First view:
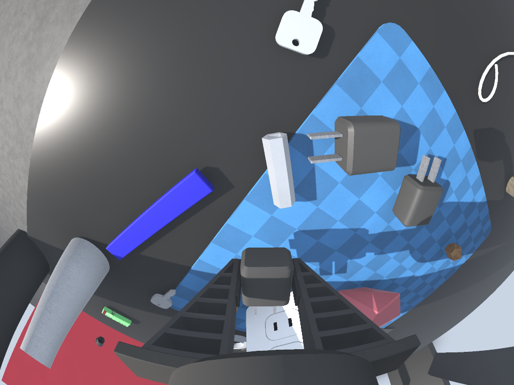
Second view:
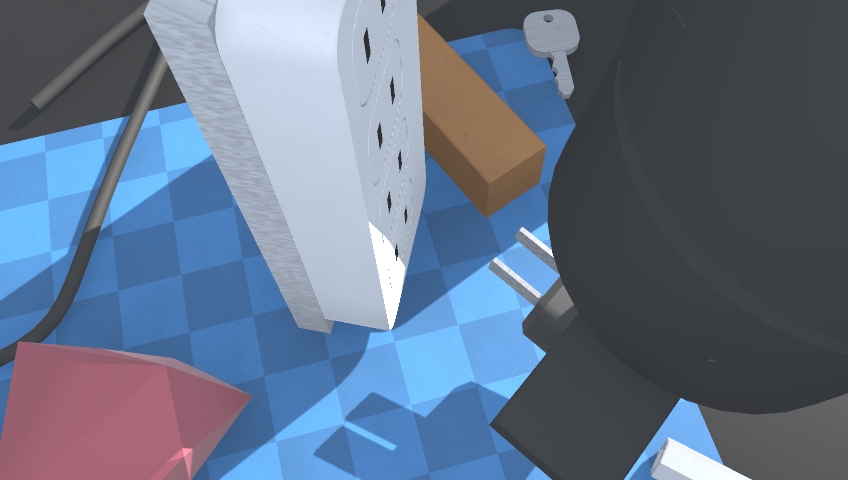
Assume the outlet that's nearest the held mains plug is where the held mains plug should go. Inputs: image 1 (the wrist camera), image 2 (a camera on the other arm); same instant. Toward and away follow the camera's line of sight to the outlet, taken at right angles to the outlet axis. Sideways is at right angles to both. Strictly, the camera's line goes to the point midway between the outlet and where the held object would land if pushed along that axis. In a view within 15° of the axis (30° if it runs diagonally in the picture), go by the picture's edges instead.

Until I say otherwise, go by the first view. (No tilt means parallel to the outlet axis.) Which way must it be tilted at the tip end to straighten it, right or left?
right

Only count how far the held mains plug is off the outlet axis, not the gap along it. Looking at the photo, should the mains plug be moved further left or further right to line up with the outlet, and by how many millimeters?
Further right, 2 mm

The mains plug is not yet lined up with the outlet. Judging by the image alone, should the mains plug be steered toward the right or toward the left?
Toward the right

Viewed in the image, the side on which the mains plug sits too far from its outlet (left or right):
Left
